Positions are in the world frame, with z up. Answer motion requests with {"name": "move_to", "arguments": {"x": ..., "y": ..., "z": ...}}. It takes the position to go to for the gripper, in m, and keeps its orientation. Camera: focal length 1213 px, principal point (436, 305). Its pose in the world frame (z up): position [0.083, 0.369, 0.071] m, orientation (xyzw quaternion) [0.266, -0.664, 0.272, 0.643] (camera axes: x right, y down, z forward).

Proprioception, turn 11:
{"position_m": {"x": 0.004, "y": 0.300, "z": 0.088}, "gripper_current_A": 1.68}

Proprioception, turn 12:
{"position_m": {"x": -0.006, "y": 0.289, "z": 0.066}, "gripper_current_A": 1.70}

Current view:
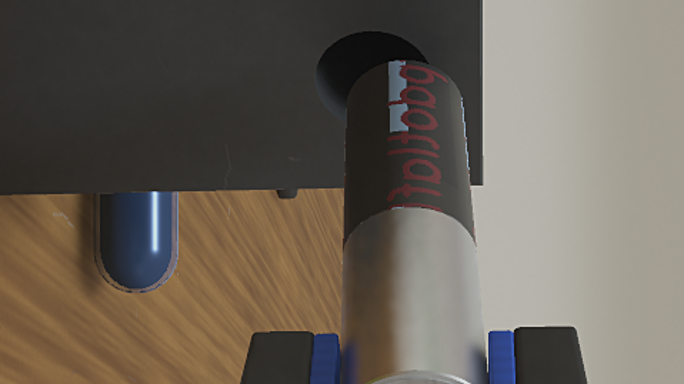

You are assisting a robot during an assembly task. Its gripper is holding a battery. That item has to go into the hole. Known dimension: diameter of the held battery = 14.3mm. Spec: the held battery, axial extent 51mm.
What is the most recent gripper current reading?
1.70 A
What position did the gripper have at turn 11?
{"x": 0.004, "y": 0.300, "z": 0.088}
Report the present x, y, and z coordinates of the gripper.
{"x": -0.006, "y": 0.289, "z": 0.066}
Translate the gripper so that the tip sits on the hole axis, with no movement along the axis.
{"name": "move_to", "arguments": {"x": -0.006, "y": 0.289, "z": 0.062}}
